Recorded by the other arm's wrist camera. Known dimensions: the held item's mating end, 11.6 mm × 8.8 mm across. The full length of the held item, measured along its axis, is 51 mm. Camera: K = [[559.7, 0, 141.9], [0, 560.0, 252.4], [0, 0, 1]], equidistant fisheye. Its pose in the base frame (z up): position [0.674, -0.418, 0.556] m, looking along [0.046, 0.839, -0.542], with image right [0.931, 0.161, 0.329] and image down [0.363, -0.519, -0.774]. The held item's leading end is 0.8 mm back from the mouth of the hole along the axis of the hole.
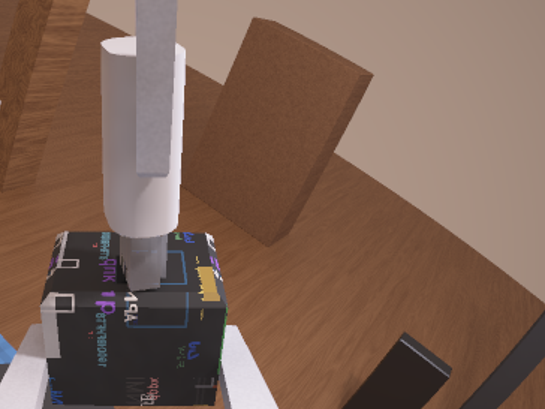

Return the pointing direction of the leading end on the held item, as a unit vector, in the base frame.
[0.32, 0.02, -0.95]

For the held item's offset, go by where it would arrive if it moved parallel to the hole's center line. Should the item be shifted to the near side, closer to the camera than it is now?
No

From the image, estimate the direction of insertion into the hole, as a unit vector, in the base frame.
[0.32, 0.00, -0.95]

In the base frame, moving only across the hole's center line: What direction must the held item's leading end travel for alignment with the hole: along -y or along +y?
+y

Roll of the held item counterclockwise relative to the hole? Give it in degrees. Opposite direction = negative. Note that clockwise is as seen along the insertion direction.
+13

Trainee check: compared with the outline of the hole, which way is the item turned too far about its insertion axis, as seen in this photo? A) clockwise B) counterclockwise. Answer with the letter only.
B

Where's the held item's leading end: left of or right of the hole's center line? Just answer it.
right

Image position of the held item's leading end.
[139, 275]

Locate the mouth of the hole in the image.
[130, 269]

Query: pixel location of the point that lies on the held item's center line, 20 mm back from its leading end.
[140, 196]

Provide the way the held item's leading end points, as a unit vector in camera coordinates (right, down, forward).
[-0.01, 0.84, 0.54]

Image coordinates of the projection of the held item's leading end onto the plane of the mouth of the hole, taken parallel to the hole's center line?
[139, 278]

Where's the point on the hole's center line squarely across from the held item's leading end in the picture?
[130, 266]

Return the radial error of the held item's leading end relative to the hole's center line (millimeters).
4 mm
